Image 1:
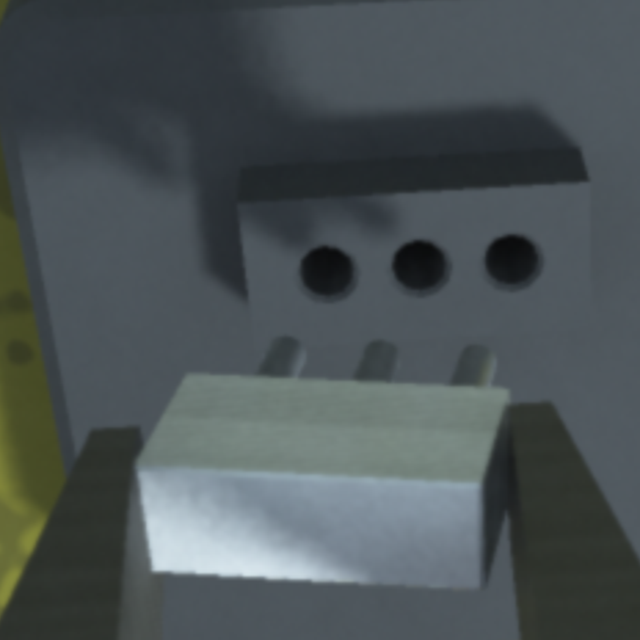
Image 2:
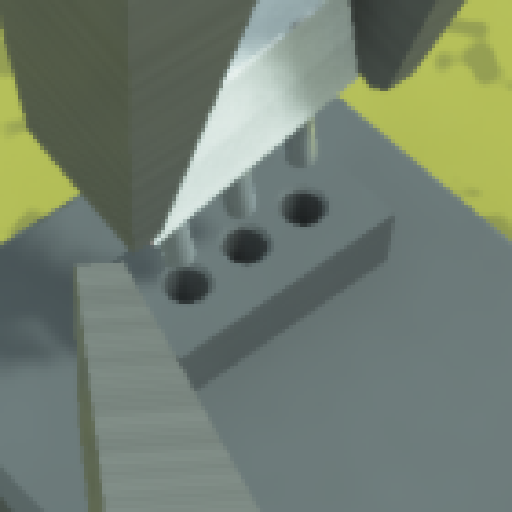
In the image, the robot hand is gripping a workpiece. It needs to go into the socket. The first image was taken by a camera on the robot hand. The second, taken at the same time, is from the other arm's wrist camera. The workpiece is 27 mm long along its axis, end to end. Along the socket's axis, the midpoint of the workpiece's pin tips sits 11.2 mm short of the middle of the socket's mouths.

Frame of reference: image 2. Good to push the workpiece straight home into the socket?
No. Tilt the workpiece's rear end 9.0° right and 8.8° away from the camera, pivoting on its leading end. Shift the workpiece 1 mm right and 4 mm away from the camera. Then slide it straight in.
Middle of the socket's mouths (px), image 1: (419, 267)
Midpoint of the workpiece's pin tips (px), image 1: (382, 357)
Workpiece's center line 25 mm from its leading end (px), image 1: (315, 518)
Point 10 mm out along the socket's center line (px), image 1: (424, 320)
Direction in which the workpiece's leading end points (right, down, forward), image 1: [0.13, -0.58, 0.81]
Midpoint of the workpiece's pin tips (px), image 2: (240, 205)
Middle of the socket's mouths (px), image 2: (244, 243)
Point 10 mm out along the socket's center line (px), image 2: (250, 179)
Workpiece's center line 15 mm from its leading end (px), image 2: (221, 117)
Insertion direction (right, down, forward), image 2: [-0.01, 0.54, 0.84]
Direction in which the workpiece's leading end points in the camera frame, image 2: [0.16, 0.41, 0.90]
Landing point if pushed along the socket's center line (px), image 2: (234, 276)
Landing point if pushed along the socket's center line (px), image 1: (378, 297)
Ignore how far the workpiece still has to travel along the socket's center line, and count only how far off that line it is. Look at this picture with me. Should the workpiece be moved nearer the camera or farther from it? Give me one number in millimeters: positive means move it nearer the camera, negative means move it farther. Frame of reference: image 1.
+3 mm
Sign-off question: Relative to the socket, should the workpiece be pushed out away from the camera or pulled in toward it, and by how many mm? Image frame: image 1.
In toward the camera, 3 mm
